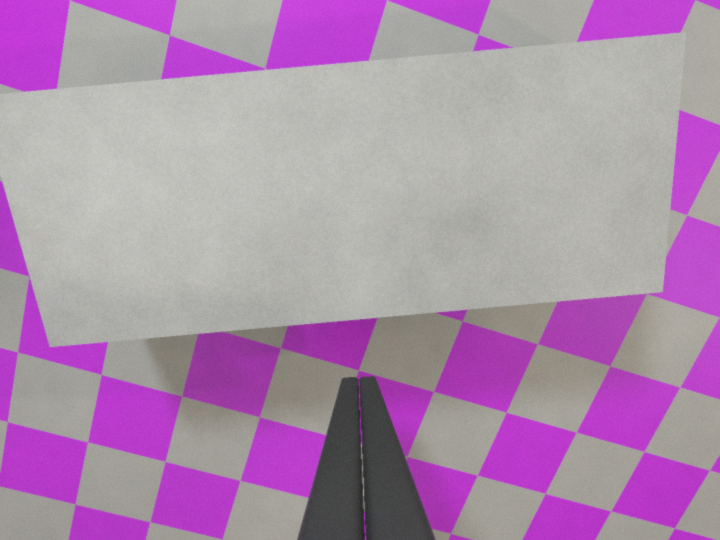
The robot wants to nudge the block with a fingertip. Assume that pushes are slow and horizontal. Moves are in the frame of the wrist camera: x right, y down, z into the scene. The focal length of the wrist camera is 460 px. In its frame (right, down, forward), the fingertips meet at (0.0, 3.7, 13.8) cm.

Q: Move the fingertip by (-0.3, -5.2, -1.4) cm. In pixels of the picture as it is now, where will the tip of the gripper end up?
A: (346, 213)

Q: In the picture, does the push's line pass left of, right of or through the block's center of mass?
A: Through it

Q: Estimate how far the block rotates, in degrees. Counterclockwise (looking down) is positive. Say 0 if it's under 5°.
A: 0

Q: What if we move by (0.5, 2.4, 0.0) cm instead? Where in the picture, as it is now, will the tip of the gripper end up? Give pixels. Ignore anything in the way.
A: (376, 473)
